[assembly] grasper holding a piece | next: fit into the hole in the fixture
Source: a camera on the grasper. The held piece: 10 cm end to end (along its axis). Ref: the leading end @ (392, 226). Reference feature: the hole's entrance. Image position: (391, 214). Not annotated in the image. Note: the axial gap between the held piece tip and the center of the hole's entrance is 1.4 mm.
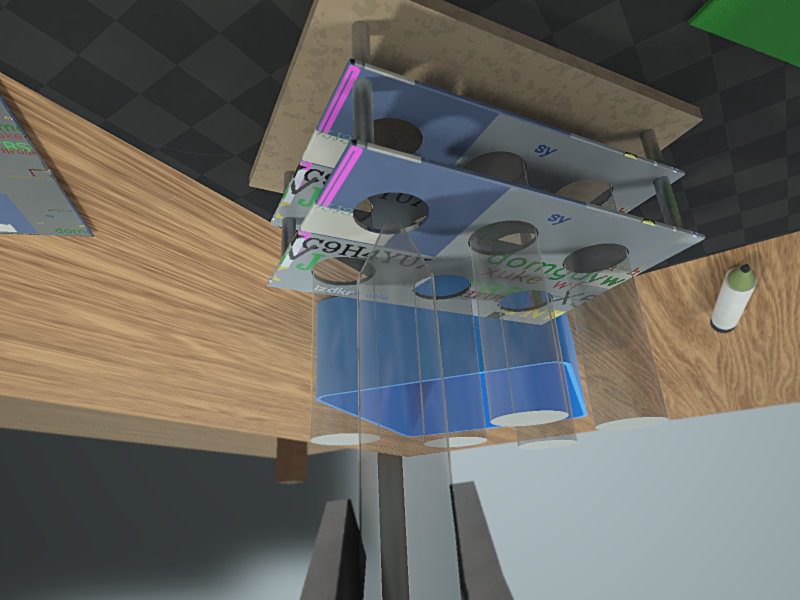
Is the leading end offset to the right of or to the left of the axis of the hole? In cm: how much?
0.0 cm

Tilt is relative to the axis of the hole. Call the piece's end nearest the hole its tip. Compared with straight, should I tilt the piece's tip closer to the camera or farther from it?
Closer to the camera.

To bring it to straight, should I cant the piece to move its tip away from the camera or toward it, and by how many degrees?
Tip toward the camera, 7°

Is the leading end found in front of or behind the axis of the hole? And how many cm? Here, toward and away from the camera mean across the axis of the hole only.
0.4 cm behind

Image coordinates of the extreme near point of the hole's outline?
(390, 192)

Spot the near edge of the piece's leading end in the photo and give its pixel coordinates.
(392, 220)

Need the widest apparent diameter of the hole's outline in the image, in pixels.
77

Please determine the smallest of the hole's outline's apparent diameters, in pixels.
42

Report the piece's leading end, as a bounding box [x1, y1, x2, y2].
[383, 220, 401, 231]

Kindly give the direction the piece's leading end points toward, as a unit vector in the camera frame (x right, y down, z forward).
[-0.05, -0.86, 0.50]

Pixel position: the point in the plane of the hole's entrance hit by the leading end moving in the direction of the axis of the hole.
(392, 222)

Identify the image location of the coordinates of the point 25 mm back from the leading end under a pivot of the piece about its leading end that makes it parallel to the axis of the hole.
(397, 307)

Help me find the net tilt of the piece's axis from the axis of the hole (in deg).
7
